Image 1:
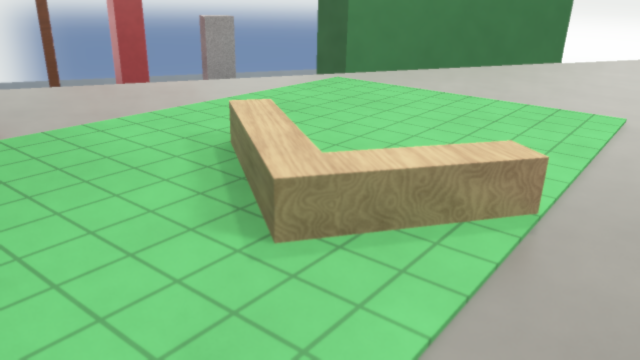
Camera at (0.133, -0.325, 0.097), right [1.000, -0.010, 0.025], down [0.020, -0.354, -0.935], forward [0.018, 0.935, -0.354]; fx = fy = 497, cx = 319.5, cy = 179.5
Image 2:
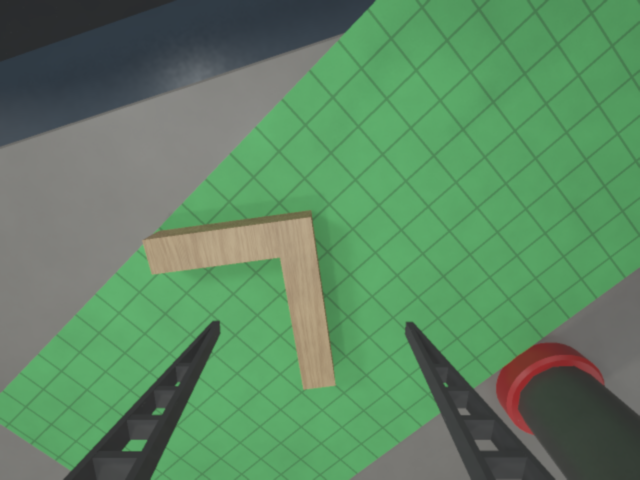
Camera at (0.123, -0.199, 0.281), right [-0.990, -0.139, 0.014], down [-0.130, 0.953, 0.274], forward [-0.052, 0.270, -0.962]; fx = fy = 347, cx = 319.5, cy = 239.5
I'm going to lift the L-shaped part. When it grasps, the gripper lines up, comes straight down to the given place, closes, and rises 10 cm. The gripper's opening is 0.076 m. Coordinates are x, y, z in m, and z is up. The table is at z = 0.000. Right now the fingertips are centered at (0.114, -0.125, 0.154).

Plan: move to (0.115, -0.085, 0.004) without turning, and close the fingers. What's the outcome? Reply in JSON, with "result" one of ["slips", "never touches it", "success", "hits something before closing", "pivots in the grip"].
{"result": "success"}

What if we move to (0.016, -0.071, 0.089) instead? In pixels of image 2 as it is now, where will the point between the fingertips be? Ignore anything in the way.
(452, 367)

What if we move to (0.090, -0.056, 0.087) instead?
(334, 373)

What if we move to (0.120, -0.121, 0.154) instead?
(296, 335)

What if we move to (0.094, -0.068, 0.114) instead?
(335, 384)
